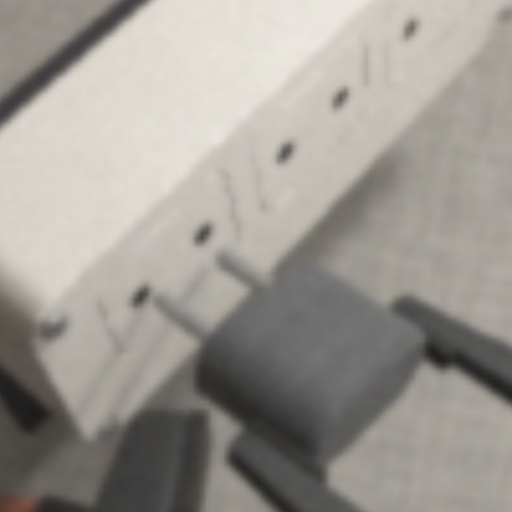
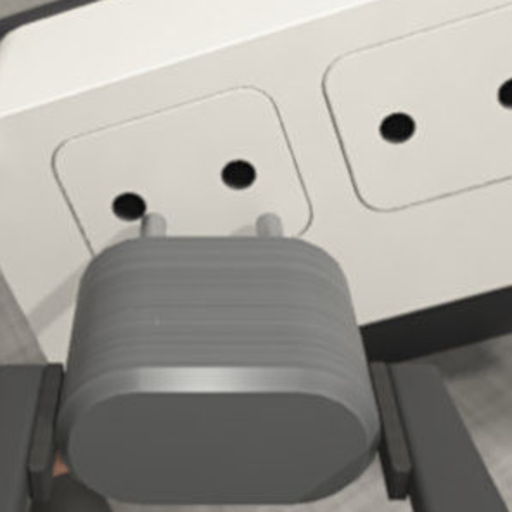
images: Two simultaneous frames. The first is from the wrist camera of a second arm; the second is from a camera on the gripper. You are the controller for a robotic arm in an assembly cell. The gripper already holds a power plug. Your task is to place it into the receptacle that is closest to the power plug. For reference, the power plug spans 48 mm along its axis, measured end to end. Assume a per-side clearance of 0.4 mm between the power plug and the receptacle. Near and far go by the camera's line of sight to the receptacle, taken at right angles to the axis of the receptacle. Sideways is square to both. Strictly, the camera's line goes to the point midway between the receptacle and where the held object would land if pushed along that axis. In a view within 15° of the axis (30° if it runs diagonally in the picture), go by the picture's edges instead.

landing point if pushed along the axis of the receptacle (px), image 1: x=185, y=272
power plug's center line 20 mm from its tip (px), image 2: x=213, y=299
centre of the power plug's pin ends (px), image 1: x=189, y=276
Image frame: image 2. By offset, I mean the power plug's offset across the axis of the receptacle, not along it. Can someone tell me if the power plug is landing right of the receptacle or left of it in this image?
It's landing right of it.
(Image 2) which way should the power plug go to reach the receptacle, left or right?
left
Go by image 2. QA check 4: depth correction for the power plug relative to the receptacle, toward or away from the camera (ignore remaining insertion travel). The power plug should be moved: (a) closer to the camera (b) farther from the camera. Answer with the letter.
a
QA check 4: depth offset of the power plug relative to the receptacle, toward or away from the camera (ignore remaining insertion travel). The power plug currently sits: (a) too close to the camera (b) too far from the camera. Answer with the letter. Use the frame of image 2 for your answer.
b
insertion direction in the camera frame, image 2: [0.00, -0.41, 0.91]
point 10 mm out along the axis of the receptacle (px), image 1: x=208, y=291
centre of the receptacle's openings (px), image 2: x=183, y=191
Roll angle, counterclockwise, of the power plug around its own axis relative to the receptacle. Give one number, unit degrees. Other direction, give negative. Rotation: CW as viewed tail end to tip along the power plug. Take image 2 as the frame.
-19
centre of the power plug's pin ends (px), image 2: x=210, y=221
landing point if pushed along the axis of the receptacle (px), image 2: x=210, y=217
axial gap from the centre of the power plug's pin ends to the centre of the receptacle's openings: 1.3 mm
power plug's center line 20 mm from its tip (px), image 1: x=262, y=328
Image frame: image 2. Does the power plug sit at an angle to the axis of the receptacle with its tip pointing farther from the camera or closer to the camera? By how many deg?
0 degrees
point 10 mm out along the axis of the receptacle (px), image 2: x=183, y=226
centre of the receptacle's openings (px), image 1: x=172, y=265
